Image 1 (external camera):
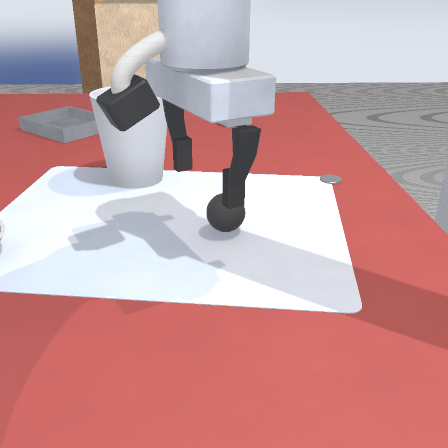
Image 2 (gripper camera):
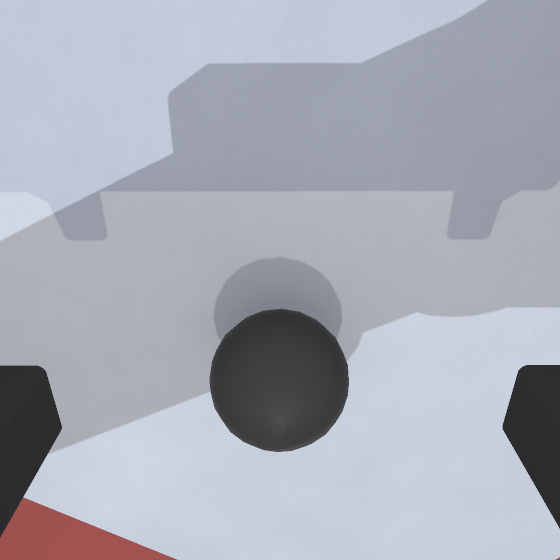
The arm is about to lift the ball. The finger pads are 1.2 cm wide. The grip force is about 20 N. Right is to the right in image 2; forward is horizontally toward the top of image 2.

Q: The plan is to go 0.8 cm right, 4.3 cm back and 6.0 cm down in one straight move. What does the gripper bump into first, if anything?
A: The table
